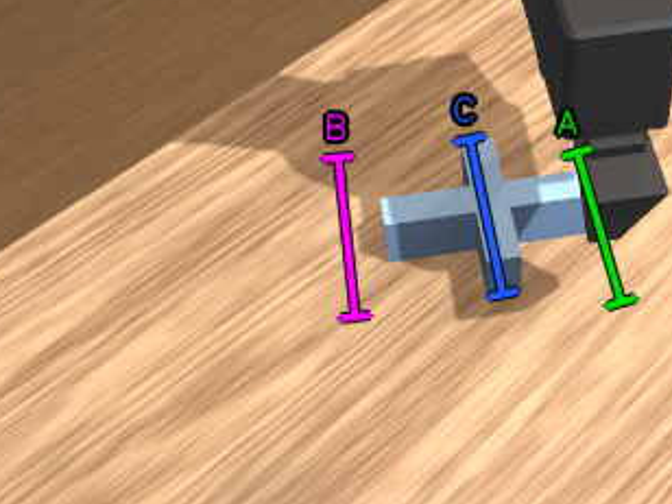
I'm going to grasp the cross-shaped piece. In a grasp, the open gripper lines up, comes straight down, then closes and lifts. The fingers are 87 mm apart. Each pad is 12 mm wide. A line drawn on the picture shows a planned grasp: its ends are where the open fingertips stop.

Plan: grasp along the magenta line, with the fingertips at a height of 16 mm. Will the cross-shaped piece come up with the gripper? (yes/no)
no
